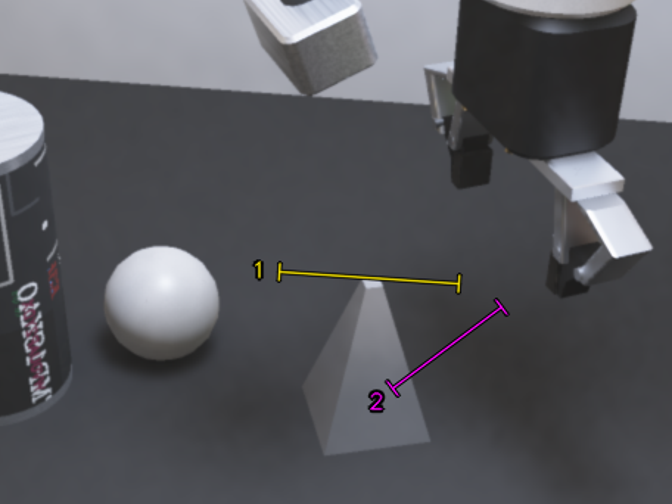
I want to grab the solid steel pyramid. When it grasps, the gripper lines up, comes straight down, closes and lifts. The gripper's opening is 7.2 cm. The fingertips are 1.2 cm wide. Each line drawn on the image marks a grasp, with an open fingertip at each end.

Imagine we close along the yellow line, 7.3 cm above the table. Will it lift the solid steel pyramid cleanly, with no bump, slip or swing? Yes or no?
No
